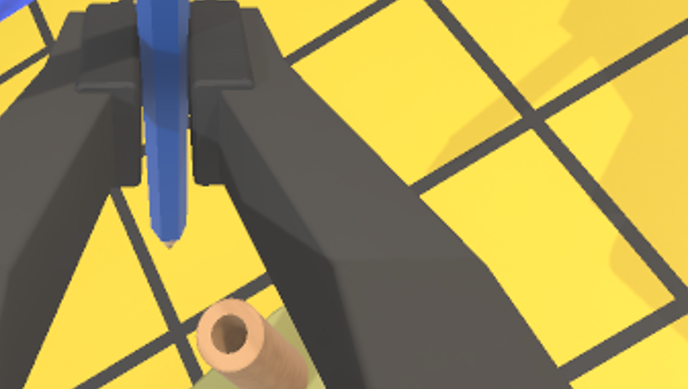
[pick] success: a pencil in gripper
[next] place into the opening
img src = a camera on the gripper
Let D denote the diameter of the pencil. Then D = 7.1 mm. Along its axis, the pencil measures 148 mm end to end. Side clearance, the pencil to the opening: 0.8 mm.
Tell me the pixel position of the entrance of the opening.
(229, 333)
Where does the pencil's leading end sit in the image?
(169, 247)
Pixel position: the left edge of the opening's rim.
(211, 336)
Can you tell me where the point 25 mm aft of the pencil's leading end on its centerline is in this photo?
(167, 197)
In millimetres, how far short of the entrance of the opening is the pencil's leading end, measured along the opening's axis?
34.9 mm
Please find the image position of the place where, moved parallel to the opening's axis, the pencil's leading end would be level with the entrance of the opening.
(225, 300)
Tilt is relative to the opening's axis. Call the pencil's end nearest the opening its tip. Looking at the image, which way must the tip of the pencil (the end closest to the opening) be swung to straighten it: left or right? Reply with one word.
right
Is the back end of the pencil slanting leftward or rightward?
It slants rightward.
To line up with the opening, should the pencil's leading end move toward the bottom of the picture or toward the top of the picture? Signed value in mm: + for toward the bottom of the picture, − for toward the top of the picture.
7.6
